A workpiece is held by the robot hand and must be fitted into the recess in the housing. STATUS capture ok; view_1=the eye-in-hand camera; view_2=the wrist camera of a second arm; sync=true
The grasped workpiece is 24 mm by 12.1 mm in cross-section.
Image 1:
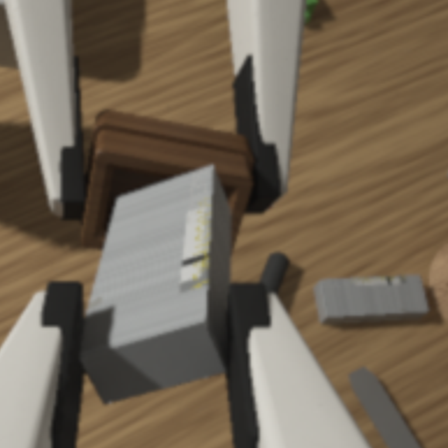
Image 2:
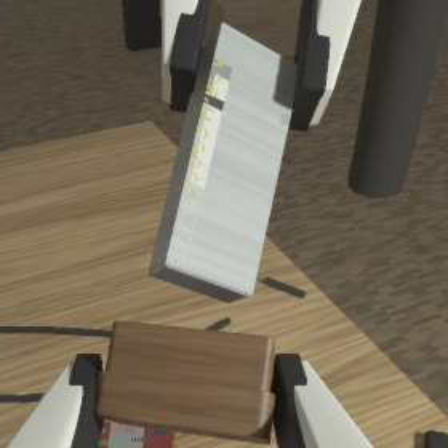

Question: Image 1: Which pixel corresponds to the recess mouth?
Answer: (164, 213)
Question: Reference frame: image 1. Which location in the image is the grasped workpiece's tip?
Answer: (174, 202)
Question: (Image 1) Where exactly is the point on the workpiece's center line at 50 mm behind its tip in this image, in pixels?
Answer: (158, 319)
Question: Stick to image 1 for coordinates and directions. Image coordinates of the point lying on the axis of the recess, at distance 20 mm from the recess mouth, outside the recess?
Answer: (165, 252)
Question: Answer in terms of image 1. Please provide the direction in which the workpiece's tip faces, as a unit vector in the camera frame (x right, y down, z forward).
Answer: [0.09, -0.56, 0.82]
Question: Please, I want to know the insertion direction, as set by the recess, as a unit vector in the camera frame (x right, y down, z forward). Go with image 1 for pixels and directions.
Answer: [0.02, -0.58, 0.82]
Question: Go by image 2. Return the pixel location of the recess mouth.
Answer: (198, 341)
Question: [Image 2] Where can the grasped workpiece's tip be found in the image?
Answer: (199, 286)
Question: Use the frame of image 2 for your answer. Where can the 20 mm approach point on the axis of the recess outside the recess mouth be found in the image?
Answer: (209, 269)
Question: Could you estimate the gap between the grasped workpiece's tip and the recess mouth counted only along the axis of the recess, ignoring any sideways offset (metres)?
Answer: 0.012 m
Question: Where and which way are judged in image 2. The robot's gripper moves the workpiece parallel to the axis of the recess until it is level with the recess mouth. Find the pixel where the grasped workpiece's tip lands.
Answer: (192, 332)
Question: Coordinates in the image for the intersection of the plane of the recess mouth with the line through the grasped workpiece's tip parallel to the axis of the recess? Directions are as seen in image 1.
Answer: (173, 181)
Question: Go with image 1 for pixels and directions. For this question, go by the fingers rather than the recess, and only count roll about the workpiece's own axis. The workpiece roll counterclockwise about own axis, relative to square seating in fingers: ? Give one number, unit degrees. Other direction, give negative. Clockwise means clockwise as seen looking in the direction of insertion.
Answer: 22
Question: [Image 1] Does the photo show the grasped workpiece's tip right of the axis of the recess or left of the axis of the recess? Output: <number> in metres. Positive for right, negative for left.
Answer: 0.002
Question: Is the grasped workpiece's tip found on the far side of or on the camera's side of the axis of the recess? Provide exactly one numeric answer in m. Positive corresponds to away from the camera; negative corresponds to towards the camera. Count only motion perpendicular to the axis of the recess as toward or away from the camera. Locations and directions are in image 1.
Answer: -0.009
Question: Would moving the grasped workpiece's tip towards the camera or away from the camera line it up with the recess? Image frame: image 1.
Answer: away
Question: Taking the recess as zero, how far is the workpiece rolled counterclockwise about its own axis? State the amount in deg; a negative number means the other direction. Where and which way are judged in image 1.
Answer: 33
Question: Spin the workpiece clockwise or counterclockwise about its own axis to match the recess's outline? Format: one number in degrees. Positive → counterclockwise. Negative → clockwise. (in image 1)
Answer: -33
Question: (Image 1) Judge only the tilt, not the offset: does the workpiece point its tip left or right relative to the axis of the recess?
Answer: right
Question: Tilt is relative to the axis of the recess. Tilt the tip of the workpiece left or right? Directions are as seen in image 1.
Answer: Left
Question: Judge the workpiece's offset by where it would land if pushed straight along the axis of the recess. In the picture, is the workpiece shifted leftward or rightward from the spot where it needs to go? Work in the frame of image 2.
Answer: It's shifted leftward.
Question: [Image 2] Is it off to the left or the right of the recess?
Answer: left
